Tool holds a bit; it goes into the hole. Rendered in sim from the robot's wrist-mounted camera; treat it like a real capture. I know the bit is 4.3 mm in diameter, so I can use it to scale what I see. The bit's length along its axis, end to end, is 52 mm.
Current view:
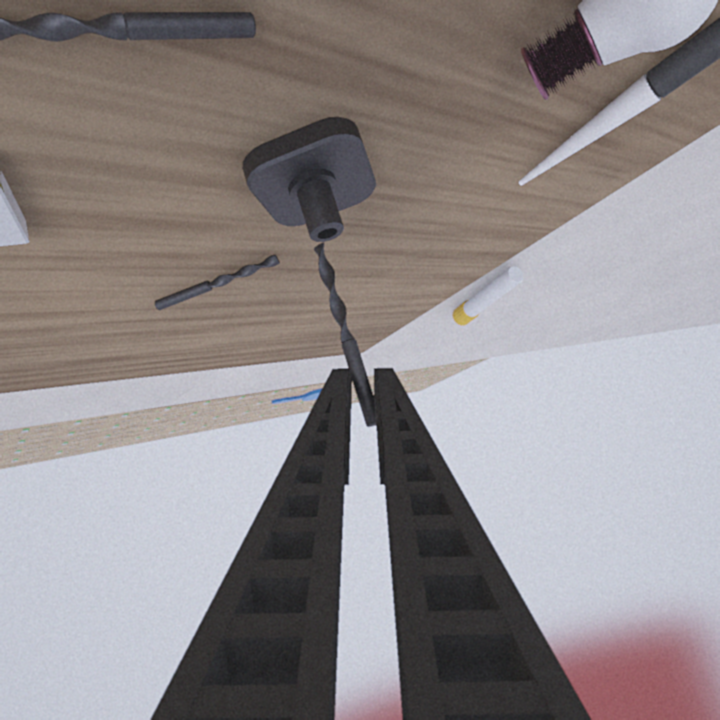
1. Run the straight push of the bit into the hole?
Not yet. Move the bit 3 mm to the right. Then guide it straight in.

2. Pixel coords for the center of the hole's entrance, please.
(327, 233)

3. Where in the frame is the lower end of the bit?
(318, 246)

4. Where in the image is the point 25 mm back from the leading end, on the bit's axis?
(344, 328)

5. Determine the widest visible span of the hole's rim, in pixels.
21

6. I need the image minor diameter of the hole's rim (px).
10

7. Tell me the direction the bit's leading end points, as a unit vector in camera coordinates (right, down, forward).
[-0.29, -0.93, 0.22]

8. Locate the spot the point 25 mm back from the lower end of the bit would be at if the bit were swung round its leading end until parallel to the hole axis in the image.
(344, 328)

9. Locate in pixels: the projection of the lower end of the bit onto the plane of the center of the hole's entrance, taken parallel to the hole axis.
(316, 237)

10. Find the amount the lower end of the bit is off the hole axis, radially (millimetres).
3
